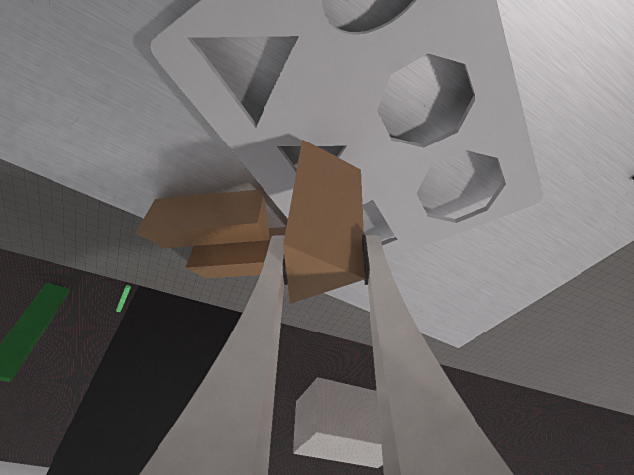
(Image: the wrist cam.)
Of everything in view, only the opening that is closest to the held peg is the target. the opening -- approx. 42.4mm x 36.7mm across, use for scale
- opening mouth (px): [312, 164]
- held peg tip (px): [322, 169]
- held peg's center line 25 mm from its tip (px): [320, 194]
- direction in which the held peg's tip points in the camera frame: [0.06, -0.69, 0.73]
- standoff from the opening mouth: 11.6 mm
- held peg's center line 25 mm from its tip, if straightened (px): [322, 193]
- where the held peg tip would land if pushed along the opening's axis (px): [322, 159]
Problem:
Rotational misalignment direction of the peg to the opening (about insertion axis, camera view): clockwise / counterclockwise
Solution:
clockwise
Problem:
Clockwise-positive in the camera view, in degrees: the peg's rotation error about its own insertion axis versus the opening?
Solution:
30.0°
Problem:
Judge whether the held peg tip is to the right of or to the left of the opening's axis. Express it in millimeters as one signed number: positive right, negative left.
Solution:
6.5
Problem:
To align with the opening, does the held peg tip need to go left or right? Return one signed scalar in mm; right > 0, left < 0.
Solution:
-6.5
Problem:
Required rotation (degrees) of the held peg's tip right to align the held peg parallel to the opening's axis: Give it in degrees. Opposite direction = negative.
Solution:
-2.5
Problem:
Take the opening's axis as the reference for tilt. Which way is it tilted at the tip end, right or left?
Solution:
right
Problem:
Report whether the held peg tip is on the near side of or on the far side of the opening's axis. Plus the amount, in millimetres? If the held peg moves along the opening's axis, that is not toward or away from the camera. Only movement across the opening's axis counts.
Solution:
near side, 3.7 mm
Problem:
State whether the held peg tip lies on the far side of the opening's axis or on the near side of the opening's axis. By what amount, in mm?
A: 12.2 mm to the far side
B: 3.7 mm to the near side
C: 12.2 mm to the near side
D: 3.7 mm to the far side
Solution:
B
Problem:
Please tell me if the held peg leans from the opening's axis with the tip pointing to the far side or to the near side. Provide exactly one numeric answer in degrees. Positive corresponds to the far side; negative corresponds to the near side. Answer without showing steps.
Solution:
-1.6
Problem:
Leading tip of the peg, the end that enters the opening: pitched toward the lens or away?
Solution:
Toward the lens
